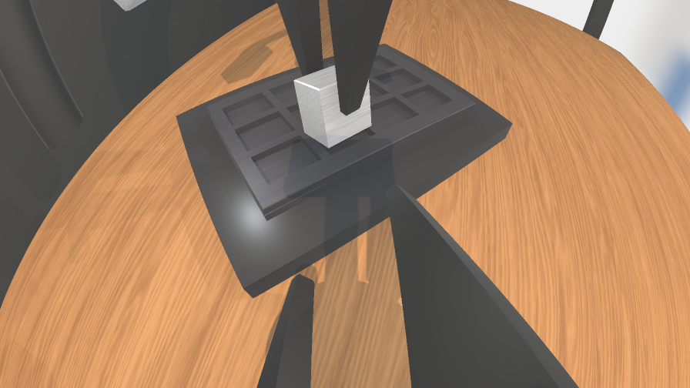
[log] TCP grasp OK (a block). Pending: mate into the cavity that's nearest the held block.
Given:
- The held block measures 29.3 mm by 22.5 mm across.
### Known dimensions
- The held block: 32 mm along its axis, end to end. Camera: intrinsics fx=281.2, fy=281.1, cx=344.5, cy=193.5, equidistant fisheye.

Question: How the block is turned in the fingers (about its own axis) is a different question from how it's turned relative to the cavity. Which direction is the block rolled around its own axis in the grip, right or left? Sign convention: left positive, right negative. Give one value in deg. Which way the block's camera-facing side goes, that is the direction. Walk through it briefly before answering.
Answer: Across its leading end, its midline runs from (317, 140) to (357, 120)
Square in the fingers, that would run from (317, 140) to (357, 120)
So it's rolled about 0°
=> 0
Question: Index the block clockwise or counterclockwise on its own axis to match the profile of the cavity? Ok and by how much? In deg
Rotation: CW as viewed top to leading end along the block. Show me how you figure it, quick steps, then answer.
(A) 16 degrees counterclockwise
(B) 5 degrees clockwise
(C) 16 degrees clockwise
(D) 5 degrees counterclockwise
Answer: Across its leading end, its midline runs from (317, 140) to (357, 120)
Matched to the cavity, that would run from (315, 139) to (358, 120)
So it's rolled about 5° counterclockwise
=> B
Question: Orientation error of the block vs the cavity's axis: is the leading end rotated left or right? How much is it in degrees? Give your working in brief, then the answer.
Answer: Leading end at (337, 129)
30 mm back along its center line: (331, 78)
If it were straight, that would be at (337, 82)
The difference has a component of 6.7 px left
At about 2.07 px/mm, that's 6.7 / 2.07 = 3.2 mm
Its top leans asin(3.2 / 30) = 6° that way, so its leading end points right
=> 6 degrees right
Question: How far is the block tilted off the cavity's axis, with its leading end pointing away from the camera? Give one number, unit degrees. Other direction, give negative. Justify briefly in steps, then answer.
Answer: Leading end at (337, 129)
30 mm back along its center line: (331, 78)
If it were straight, that would be at (337, 82)
The difference has a component of 4.6 px farther from the camera
At about 1.0 px/mm, that's 4.6 / 1.0 = 4.6 mm
Its top leans asin(4.6 / 30) = 9° that way, so its leading end points closer to the camera
=> -9
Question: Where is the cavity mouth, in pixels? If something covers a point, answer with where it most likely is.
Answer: (341, 132)
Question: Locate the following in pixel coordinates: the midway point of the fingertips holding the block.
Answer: (331, 99)
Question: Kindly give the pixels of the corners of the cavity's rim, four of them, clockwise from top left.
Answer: (308, 131), (351, 113), (375, 133), (330, 155)
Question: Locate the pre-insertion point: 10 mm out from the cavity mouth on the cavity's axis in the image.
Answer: (342, 118)
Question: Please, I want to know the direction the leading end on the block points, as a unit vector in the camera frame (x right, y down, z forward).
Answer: [0.10, 0.71, 0.69]
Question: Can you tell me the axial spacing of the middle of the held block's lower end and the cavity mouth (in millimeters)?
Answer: 2.7
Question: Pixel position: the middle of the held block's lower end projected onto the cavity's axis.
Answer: (341, 128)
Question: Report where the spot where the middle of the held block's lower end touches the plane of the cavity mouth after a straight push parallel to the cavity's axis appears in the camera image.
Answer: (337, 133)
